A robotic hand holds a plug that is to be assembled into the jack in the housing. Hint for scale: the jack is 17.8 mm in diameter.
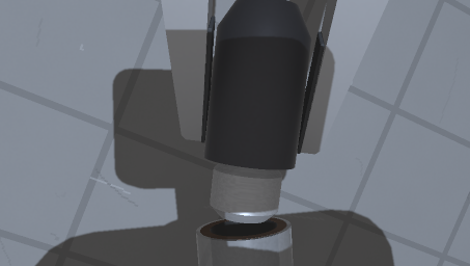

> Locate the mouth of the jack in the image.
(243, 227)
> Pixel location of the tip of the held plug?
(243, 216)
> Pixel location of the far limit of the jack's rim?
(243, 219)
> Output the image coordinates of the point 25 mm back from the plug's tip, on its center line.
(254, 116)
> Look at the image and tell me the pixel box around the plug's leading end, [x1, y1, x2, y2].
[219, 210, 266, 223]
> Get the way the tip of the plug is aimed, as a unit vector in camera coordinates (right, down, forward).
[-0.13, 0.98, 0.14]
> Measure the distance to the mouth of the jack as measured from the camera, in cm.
11.8 cm
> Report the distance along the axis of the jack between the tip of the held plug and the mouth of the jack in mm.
4.2 mm
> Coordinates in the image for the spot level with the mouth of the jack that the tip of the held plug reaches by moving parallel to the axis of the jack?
(244, 232)
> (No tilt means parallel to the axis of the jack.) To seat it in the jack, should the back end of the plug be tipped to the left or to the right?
left
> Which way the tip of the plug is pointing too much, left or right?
It points too much to the left.
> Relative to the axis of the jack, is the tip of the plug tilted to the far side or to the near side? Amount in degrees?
2° to the far side
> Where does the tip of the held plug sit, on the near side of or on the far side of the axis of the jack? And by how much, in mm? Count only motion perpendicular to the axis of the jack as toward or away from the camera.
5.6 mm to the near side
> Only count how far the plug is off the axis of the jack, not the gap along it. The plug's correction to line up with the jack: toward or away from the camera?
Away
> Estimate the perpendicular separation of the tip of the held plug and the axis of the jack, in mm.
5.6
